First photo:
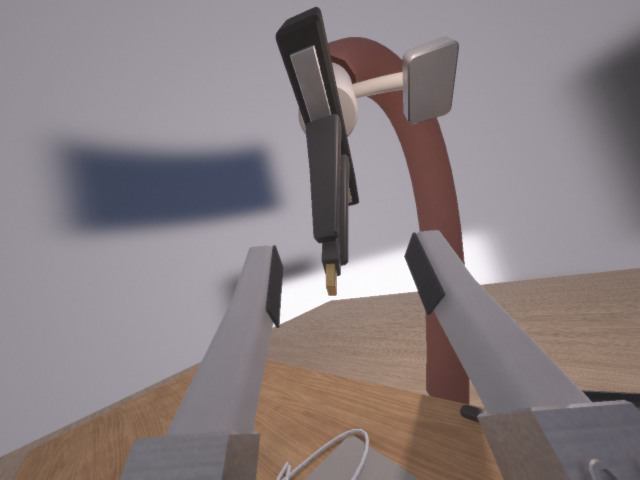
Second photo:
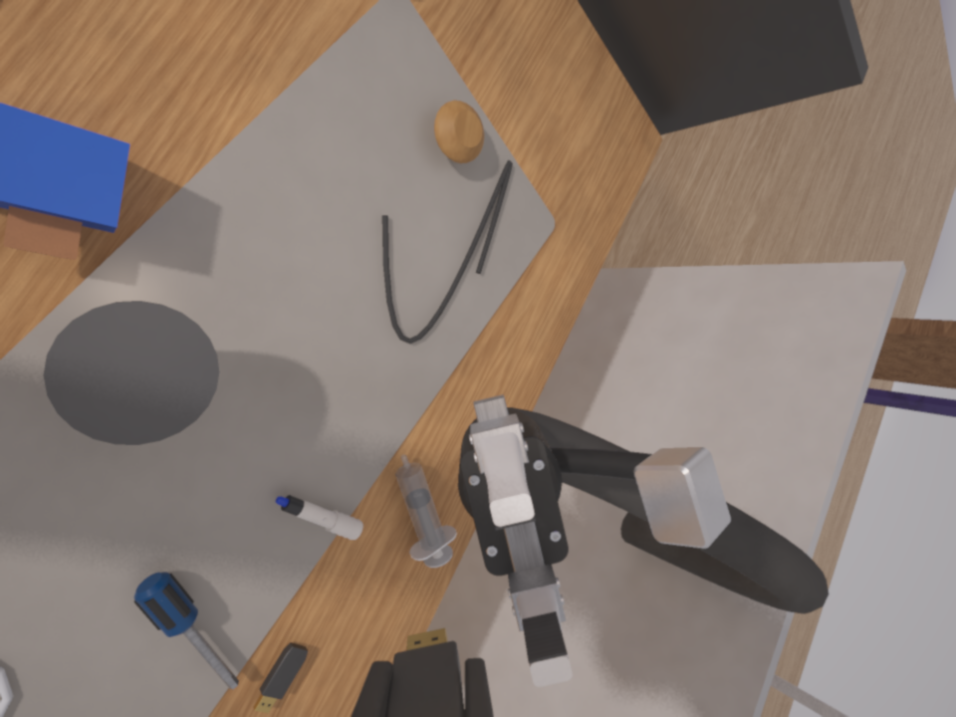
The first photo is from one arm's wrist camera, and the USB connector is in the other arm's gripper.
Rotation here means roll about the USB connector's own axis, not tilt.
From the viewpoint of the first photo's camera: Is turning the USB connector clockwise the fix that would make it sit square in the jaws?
No
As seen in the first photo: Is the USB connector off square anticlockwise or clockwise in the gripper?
Clockwise
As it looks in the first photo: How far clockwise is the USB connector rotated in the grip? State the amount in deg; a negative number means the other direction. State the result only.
+9
